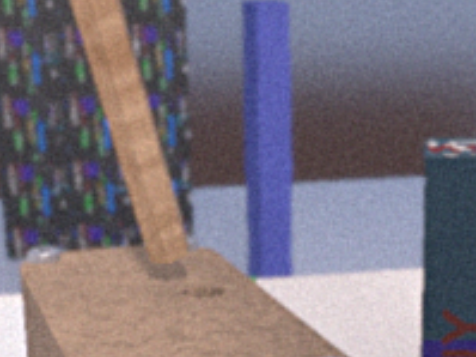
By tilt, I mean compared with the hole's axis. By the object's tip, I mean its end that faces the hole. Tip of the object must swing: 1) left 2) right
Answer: 1
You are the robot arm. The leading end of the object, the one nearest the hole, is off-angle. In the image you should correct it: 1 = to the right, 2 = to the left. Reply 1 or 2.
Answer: 2
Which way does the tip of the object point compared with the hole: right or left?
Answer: Right
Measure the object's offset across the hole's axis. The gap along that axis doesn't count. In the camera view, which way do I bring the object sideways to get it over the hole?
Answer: To the right
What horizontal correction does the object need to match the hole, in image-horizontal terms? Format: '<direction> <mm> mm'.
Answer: right 5.6 mm
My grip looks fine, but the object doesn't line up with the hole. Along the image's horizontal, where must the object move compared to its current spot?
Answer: To the right of it.
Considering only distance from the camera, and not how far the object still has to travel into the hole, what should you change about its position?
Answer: Move it closer to the camera
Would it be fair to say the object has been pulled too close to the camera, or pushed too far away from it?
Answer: pushed
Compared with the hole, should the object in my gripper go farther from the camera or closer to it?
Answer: It should go closer to the camera.
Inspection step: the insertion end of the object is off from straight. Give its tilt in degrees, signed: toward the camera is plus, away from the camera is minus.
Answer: -15°
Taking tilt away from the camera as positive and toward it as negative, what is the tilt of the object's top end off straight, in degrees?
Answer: -15°
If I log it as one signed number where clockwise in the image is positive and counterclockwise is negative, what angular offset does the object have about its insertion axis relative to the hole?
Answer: -12°
